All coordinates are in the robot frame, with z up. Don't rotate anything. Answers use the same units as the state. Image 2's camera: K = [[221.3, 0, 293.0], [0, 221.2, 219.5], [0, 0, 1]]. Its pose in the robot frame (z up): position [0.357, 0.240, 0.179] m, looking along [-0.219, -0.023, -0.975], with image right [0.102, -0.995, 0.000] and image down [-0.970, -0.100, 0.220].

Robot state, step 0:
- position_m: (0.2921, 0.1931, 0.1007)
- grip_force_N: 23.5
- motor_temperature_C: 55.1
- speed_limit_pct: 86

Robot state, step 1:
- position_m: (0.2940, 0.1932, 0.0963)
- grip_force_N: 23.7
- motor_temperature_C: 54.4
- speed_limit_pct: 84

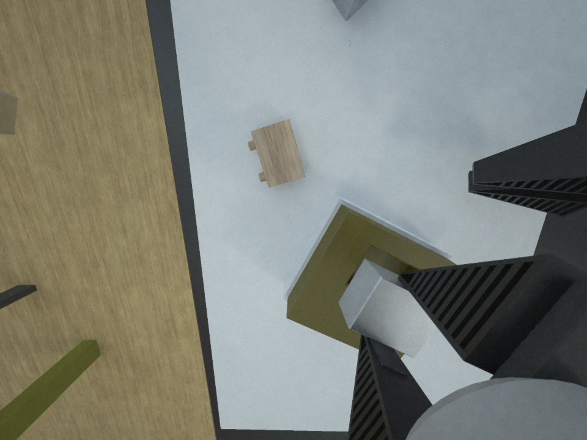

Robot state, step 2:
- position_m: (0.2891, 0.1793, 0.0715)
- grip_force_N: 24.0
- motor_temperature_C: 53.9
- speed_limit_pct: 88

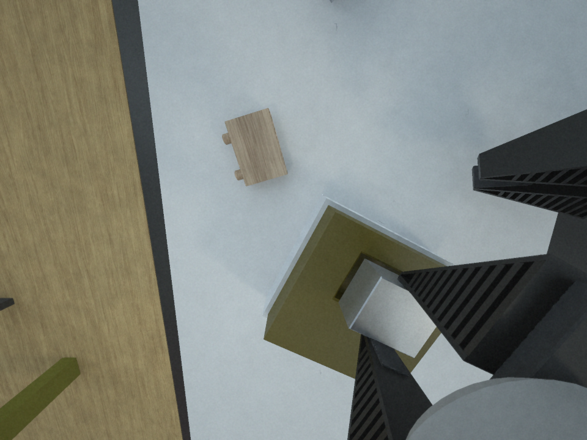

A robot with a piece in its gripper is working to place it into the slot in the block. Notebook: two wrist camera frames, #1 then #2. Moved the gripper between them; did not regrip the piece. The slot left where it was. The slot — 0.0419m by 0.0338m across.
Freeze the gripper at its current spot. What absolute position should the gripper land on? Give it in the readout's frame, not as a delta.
(0.2891, 0.1793, 0.0715)
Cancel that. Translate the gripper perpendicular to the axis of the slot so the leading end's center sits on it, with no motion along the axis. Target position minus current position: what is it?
(0.0000, -0.0001, 0.0000)
